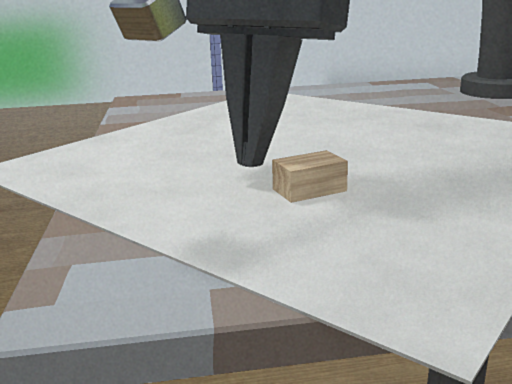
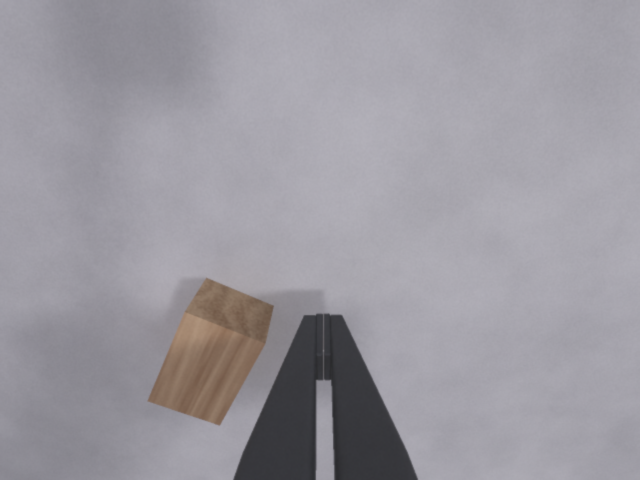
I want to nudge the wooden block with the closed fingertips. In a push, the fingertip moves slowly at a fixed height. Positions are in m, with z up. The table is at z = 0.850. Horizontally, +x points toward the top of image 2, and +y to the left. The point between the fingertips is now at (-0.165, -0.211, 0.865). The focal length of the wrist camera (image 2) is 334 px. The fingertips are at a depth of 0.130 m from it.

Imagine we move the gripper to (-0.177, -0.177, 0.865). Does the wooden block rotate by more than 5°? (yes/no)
yes

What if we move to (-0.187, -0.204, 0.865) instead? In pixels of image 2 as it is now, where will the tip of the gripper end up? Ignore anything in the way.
(307, 369)

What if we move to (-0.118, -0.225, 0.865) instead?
(365, 210)

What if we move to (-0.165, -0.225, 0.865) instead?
(359, 325)

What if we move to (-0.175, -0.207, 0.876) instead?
(313, 364)

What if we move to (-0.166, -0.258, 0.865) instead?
(442, 328)

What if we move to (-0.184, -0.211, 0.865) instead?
(323, 363)
